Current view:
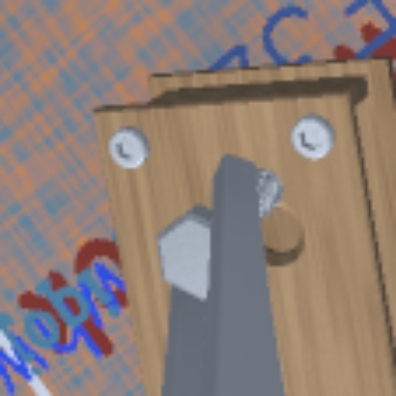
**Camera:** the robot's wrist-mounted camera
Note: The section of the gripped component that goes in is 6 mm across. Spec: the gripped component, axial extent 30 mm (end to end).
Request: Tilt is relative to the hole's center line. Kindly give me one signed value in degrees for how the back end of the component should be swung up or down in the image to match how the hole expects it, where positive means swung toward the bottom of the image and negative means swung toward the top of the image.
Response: +4°
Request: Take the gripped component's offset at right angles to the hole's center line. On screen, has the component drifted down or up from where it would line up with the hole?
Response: Up
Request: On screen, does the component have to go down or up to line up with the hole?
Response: Down
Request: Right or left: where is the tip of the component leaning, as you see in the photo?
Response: left
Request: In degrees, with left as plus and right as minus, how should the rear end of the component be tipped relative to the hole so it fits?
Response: +6°
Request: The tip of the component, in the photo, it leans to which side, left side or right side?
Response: left
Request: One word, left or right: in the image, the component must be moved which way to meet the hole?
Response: right
